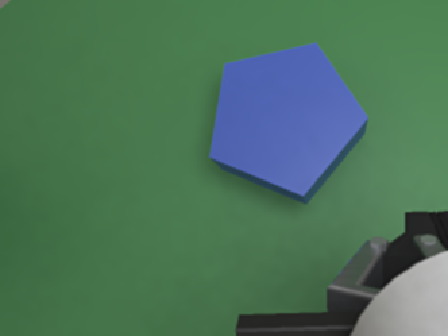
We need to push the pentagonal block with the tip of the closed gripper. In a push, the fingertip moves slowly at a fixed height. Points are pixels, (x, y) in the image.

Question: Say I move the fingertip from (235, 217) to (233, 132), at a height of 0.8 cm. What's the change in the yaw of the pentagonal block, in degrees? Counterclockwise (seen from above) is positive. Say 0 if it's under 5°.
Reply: -21
